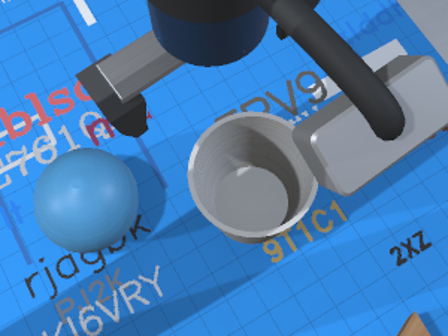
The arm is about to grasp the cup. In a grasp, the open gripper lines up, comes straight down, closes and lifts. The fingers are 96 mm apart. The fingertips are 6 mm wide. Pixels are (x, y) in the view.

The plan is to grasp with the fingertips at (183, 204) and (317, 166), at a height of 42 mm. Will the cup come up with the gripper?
Yes
